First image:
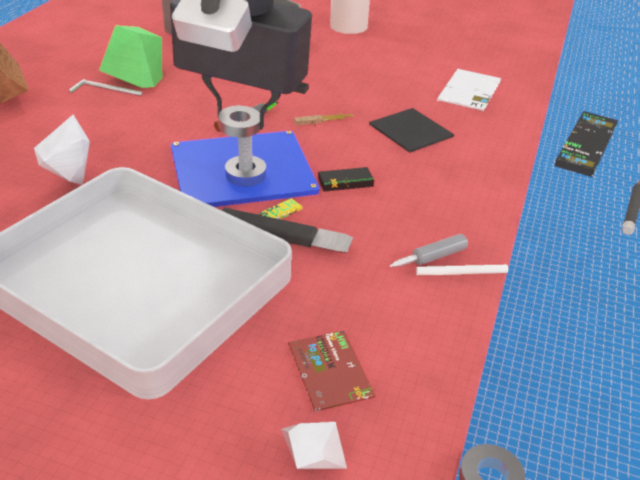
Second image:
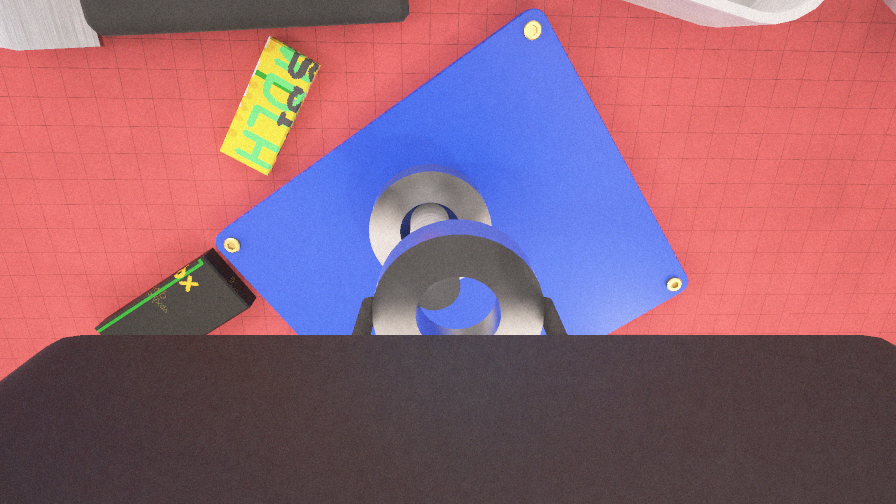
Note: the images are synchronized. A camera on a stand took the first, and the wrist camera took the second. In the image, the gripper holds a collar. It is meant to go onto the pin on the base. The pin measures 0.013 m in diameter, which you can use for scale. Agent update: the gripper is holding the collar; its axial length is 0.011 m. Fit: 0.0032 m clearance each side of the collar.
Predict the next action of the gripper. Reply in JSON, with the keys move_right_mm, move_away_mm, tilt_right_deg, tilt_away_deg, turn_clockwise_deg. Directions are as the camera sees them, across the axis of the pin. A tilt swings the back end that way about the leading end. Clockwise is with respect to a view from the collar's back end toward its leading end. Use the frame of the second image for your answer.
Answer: {"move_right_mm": -5.3, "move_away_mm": -2.2, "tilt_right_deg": 2, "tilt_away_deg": 1, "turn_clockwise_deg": 0}
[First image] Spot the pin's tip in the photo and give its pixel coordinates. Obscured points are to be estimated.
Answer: (244, 129)
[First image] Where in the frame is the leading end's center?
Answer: (239, 126)
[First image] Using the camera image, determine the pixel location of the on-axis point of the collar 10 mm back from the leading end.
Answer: (240, 117)
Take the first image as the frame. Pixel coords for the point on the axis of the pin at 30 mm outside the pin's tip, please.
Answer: (243, 100)
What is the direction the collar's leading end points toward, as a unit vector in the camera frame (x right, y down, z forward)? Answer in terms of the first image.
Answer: [-0.08, 0.76, 0.64]
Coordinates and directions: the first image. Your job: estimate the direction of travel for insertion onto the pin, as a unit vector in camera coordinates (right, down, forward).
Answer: [-0.04, 0.78, 0.62]
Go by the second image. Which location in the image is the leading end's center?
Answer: (456, 294)
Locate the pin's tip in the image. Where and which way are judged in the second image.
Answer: (434, 287)
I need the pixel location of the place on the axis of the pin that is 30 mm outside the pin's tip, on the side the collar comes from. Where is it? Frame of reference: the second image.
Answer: (438, 355)
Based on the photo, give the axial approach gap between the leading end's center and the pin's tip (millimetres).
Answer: 1 mm
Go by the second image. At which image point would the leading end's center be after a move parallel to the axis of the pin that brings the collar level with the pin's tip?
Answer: (456, 292)
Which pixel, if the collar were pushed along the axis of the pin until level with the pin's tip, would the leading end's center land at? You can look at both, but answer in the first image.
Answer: (239, 127)
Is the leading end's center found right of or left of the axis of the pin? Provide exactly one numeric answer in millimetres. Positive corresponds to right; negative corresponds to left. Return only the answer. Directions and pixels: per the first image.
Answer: -4
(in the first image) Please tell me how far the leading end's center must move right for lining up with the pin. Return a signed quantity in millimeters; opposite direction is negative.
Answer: +4
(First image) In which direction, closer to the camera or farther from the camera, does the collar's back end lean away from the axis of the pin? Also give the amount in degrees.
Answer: closer, 1.6°
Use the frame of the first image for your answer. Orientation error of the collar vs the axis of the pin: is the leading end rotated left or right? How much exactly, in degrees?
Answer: left, 1.9°
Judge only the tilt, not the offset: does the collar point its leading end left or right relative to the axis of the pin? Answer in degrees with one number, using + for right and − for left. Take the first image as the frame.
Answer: -1.9
